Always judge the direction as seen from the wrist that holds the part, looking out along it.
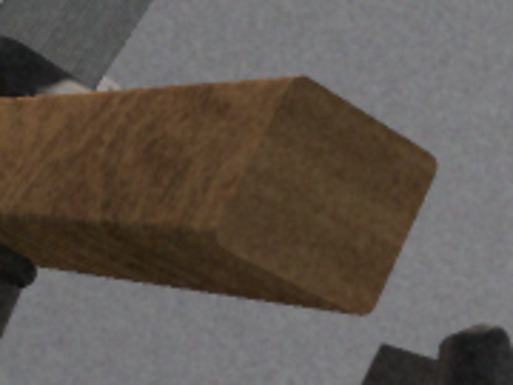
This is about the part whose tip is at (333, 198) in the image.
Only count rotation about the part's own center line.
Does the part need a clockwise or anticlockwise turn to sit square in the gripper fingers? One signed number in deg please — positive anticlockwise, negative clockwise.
4
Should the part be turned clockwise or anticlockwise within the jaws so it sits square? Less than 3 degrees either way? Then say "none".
Anticlockwise
